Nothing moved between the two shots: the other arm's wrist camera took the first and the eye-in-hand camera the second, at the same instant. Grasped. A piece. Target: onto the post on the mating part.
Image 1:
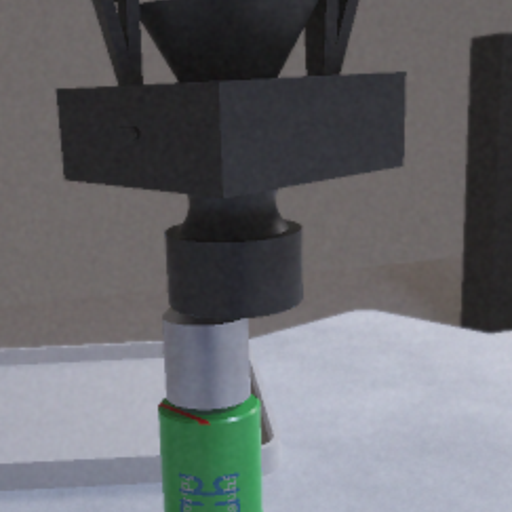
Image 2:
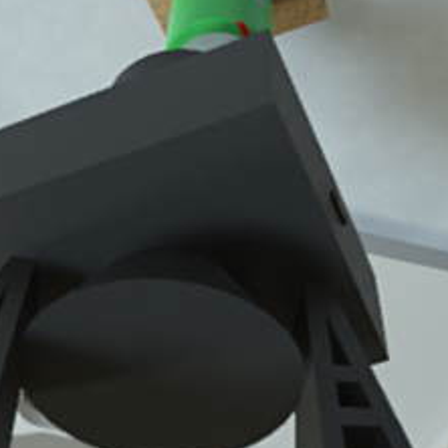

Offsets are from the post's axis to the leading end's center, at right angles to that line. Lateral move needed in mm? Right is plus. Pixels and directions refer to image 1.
-6.8 mm
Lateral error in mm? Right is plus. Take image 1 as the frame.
6.8 mm
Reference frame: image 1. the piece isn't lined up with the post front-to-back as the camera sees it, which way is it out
forward, toward the camera
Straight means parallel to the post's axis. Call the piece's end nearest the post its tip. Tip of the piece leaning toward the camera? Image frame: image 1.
No
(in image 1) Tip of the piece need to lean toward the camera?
Yes
